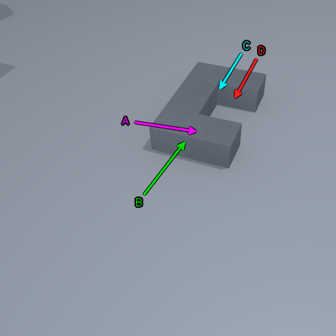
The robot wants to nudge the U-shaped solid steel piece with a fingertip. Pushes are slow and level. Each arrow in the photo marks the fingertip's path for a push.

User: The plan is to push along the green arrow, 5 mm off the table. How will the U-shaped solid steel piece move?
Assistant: It slides along with almost no turn.

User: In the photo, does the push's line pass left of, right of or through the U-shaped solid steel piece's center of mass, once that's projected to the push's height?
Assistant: Through it

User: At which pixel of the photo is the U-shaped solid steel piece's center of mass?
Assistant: [206, 108]

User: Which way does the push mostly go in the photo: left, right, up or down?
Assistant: up

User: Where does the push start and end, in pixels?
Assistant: From [144, 194] to [183, 143]
